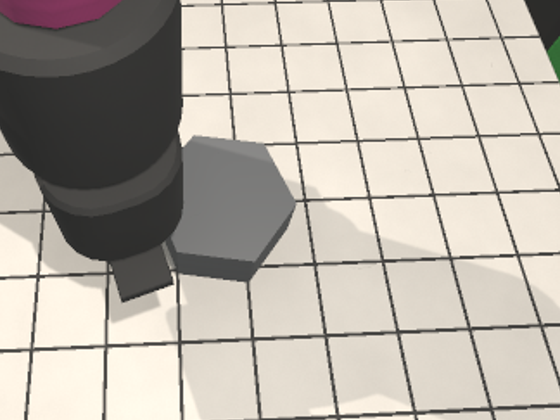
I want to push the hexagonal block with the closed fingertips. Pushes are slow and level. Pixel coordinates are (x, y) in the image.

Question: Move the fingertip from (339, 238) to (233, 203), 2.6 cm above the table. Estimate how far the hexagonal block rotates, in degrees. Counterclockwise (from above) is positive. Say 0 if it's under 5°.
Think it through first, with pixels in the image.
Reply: In the image, it goes mostly left.
The center of mass is at (221, 208). Projected to the push's height, it's at (221, 200).
The push's line passes through the center of mass.
Pushing left, through the center of mass, slides it with almost no turn.
Answer: 0
